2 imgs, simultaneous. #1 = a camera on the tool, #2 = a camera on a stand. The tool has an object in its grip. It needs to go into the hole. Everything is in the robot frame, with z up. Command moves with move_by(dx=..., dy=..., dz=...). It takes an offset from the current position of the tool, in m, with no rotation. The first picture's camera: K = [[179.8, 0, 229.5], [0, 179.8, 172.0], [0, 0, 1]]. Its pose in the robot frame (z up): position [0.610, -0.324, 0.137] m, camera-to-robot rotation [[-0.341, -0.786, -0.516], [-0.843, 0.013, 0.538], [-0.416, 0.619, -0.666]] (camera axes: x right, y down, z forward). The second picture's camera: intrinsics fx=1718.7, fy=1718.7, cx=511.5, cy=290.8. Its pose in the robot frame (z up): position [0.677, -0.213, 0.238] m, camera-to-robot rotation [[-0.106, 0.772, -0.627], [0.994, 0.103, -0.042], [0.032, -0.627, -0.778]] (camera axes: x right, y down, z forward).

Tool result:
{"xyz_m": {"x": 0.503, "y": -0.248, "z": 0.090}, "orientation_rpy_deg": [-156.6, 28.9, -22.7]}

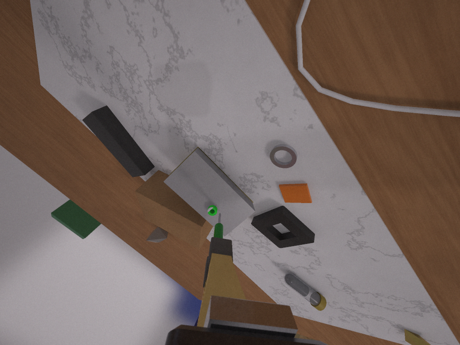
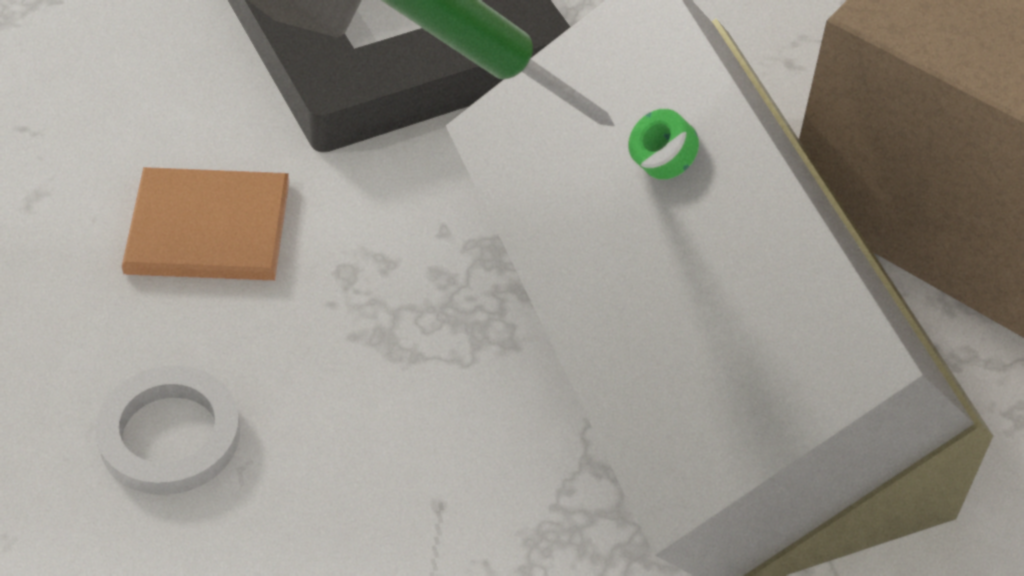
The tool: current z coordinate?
0.090
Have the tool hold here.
move_by(dx=0.000, dy=0.000, dz=0.000)
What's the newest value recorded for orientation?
[-156.6, 28.9, -22.7]
